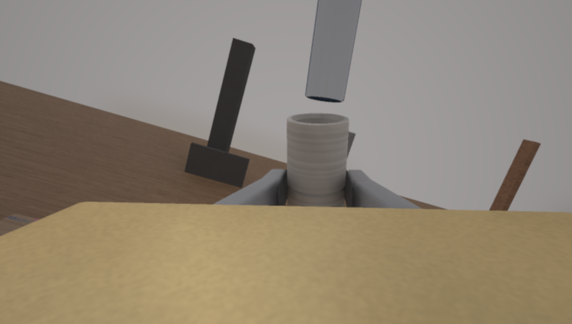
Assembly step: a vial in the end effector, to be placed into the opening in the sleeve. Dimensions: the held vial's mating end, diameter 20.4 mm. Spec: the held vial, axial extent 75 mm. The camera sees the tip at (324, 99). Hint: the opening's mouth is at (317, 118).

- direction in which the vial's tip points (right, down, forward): [-0.12, 0.94, 0.33]
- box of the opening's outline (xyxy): [295, 114, 340, 122]
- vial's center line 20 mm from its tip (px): (330, 58)
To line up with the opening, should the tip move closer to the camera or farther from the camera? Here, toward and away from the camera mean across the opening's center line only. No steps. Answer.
closer
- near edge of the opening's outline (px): (317, 122)
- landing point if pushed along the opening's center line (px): (323, 114)
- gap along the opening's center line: 7.9 mm
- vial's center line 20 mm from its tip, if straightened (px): (325, 58)
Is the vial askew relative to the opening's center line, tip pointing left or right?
left
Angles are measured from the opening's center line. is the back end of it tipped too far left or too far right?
right
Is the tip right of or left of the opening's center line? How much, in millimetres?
3.0 mm right
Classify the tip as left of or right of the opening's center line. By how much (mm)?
3.0 mm right
